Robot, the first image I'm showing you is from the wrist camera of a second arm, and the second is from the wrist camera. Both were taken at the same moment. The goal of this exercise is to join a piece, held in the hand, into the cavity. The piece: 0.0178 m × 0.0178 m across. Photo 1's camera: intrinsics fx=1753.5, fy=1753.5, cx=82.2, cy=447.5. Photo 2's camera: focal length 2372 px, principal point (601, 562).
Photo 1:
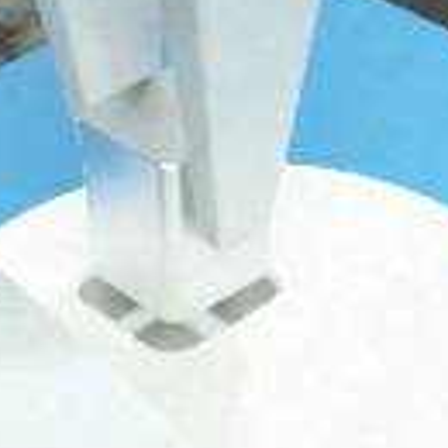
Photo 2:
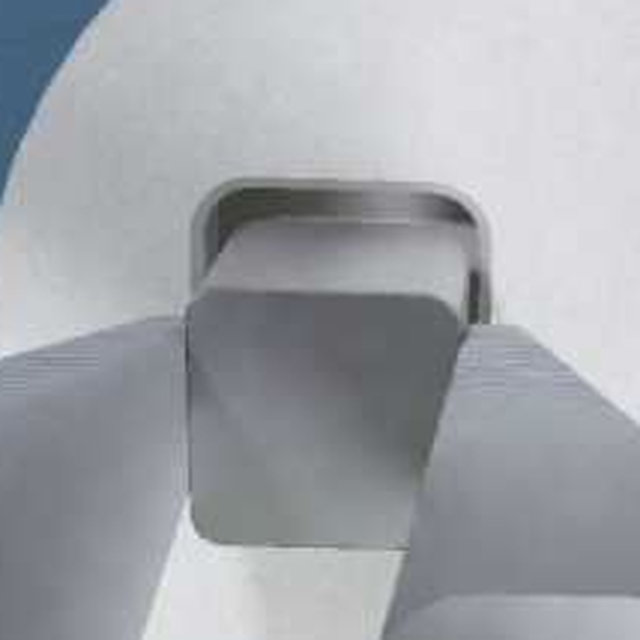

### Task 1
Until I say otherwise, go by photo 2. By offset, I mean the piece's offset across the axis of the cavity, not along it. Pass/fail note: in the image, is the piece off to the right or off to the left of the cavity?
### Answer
Off to the right
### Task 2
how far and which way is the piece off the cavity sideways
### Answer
0.9 mm right
